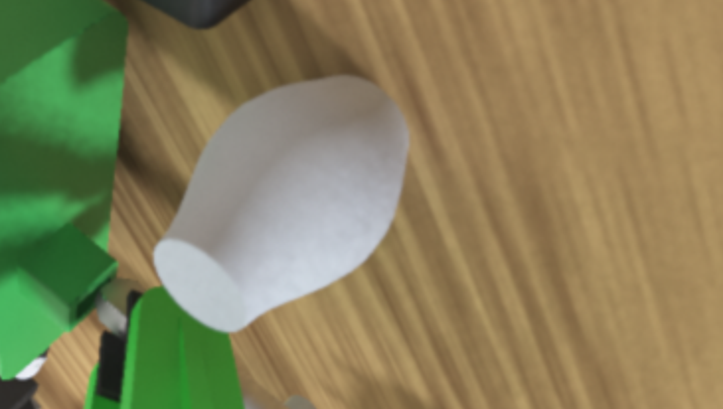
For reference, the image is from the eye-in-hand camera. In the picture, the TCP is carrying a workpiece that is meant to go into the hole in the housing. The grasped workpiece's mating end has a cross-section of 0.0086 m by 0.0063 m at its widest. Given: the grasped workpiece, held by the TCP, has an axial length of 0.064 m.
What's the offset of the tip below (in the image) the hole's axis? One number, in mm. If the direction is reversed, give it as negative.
-2.7
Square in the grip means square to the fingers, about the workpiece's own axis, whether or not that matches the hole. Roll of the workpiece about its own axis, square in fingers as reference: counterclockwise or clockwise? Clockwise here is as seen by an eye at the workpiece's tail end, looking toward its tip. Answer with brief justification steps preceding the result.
Across its tip, its midline runs from [96, 296] to [115, 282]
Square in the fingers, that would run from [97, 293] to [114, 285]
So it's rolled about 17° counterclockwise
Answer: Counterclockwise
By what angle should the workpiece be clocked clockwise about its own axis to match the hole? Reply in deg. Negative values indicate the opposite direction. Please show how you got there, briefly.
Across its tip, its midline runs from [96, 296] to [115, 282]
Matched to the hole, that would run from [95, 298] to [116, 280]
So it's rolled about 14° clockwise
Answer: -14
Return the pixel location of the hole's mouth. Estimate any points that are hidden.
[93, 298]
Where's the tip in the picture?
[106, 289]
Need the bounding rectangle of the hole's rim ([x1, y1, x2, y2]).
[76, 275, 110, 321]
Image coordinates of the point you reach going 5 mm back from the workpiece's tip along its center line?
[124, 306]
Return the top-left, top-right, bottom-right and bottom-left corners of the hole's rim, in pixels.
[77, 305], [110, 275], [108, 291], [76, 321]
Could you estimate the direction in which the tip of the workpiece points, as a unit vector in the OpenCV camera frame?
[-0.75, -0.63, 0.21]
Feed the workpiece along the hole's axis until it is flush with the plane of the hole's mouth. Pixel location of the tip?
[103, 287]
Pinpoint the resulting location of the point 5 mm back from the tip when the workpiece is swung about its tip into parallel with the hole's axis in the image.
[125, 305]
